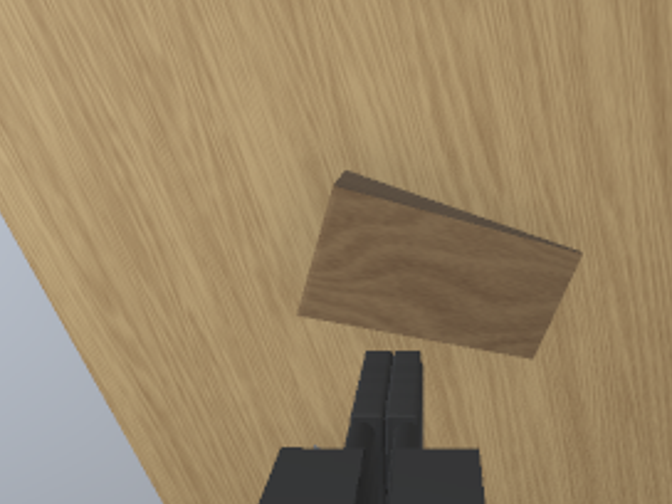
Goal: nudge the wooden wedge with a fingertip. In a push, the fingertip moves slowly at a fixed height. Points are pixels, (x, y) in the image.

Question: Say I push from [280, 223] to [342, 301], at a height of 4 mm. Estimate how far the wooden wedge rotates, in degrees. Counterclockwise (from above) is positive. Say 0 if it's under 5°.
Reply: 25
